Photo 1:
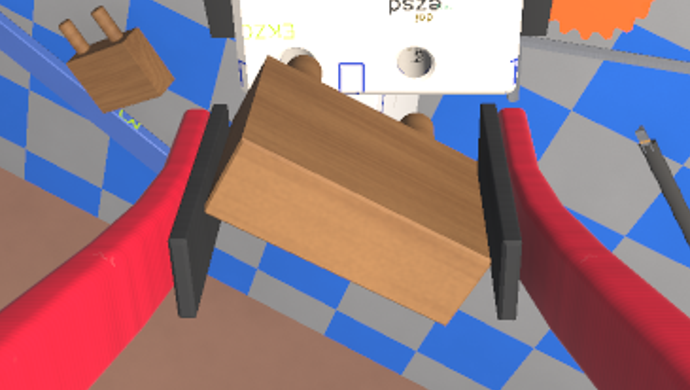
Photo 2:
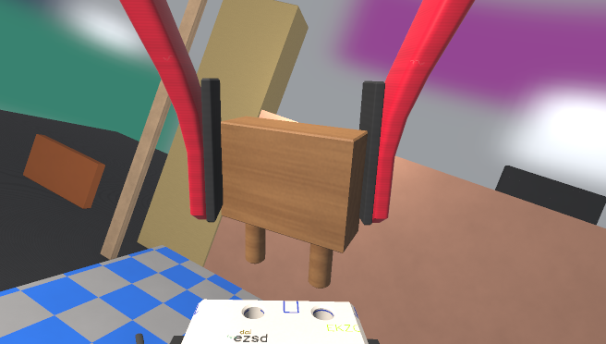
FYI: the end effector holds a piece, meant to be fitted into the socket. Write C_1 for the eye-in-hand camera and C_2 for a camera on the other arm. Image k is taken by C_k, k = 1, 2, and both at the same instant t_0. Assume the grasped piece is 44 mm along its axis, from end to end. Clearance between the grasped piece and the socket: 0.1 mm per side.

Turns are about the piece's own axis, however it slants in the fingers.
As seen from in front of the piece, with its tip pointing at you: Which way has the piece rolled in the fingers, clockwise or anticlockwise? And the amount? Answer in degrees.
29° anticlockwise
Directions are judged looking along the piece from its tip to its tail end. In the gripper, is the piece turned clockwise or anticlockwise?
Anticlockwise
